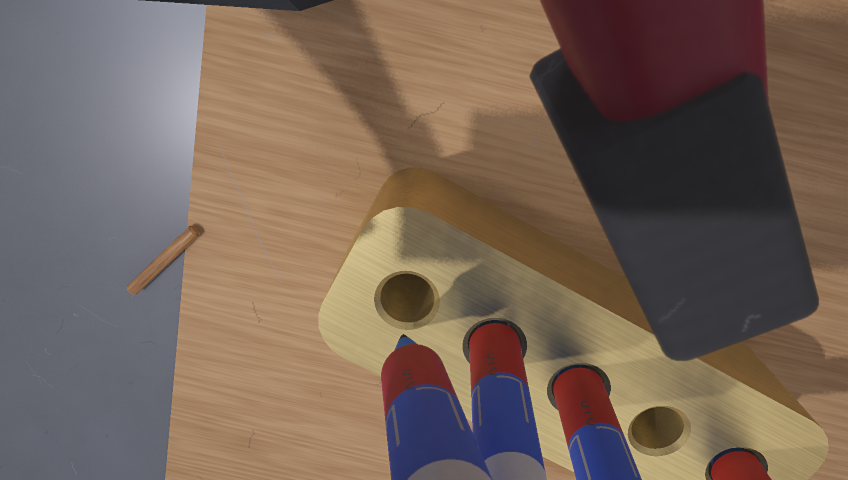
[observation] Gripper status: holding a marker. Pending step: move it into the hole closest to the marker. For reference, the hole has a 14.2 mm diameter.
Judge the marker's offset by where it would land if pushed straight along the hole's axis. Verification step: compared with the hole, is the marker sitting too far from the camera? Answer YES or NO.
YES
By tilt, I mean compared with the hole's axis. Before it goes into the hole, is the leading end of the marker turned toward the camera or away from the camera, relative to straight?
away
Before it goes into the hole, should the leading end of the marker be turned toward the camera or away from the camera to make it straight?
toward
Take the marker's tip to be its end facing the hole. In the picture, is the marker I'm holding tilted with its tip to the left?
Yes
